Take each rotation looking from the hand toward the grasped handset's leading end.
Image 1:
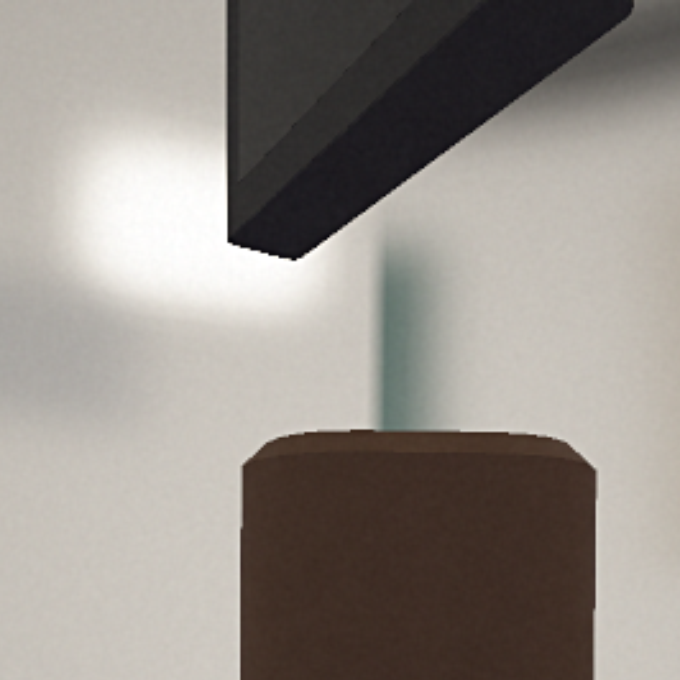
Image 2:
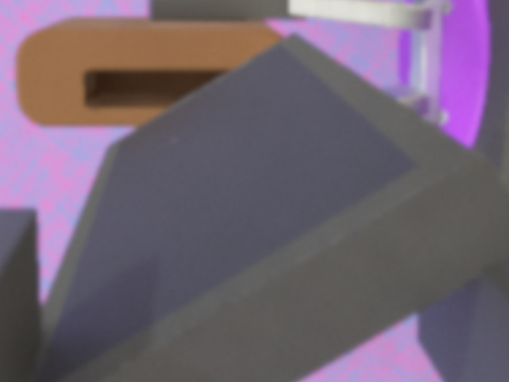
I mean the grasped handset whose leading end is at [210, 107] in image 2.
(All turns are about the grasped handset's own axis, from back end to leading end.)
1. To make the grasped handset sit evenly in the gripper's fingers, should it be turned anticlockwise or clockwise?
Clockwise

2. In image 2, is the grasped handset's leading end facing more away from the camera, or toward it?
Away

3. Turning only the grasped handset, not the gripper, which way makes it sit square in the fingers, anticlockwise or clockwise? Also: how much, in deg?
Clockwise, 31°
